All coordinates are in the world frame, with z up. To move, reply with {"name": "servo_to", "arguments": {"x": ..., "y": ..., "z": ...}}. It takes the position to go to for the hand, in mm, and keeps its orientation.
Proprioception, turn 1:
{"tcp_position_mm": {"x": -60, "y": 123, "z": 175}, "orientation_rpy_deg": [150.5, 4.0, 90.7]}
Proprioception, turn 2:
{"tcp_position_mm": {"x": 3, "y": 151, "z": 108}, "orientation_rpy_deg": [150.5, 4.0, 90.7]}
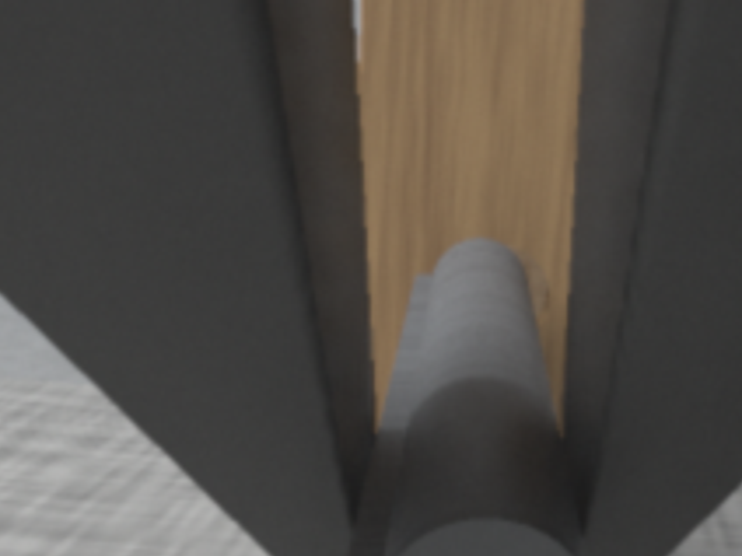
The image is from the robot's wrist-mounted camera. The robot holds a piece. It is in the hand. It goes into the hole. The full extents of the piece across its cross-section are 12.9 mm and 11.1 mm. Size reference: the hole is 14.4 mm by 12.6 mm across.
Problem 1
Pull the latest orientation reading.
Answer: [150.5, 4.0, 90.7]

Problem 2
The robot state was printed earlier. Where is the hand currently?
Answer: {"x": 3, "y": 151, "z": 108}

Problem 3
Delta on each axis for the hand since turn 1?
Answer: {"x": 63, "y": 28, "z": -67}
